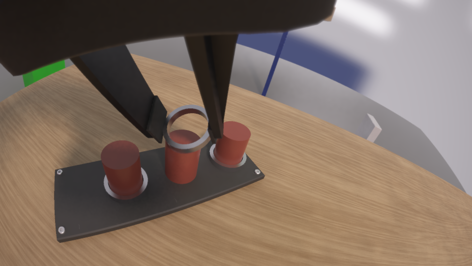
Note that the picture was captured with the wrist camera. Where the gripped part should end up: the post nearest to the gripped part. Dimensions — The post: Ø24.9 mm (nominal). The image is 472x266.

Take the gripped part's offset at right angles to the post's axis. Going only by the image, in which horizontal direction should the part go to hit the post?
Leftward
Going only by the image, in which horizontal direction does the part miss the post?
Rightward
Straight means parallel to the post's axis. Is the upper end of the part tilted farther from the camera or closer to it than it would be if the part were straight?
closer
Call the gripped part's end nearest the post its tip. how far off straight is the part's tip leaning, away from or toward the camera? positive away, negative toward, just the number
+22°
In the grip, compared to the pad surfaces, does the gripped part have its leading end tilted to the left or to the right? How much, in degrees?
Unclear from this view: somewhere between 13° left and 15° right. I'd look again from closer, or from another side.
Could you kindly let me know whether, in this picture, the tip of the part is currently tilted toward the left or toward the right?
The tip is tilted toward the right.
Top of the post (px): (183, 140)
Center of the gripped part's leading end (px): (189, 130)
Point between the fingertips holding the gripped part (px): (188, 127)
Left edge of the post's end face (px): (165, 138)
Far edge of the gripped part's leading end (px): (188, 110)
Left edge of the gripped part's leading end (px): (165, 130)
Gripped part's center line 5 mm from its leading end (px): (187, 125)
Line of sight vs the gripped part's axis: 34°
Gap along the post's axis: 9.8 mm
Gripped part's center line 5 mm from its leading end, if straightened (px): (189, 123)
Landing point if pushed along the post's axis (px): (187, 141)
